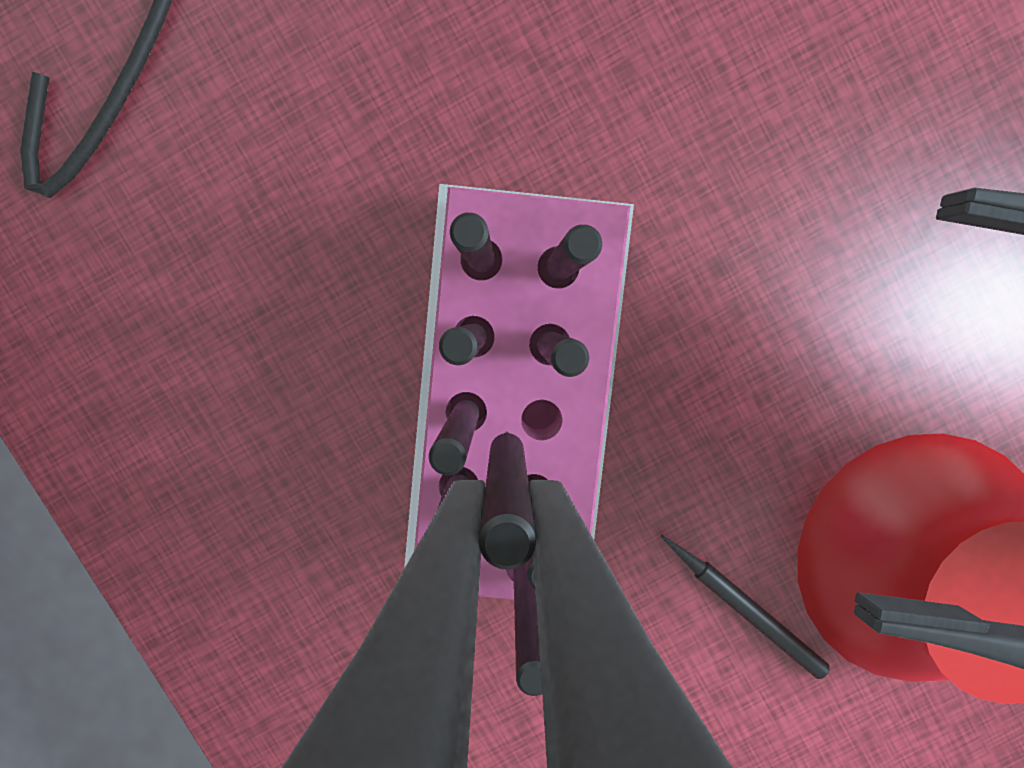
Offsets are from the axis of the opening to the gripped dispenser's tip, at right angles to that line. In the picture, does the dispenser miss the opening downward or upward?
It misses upward in the picture.
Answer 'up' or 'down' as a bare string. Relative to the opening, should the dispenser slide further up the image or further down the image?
down
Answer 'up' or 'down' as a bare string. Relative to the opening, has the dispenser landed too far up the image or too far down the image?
up
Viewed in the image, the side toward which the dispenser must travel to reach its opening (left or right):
Right
